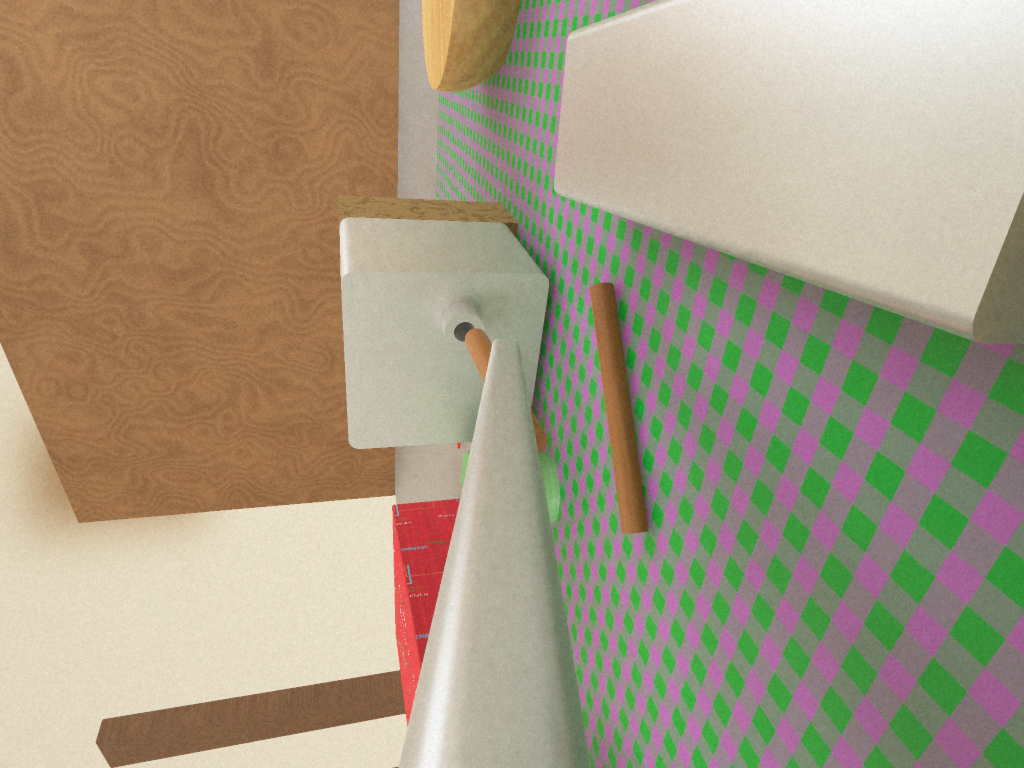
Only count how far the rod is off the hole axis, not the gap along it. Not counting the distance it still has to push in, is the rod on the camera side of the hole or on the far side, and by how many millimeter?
On the camera side, 7.4 mm.
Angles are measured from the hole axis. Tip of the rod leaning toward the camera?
No
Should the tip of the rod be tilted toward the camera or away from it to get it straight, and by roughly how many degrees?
Toward the camera, 10°
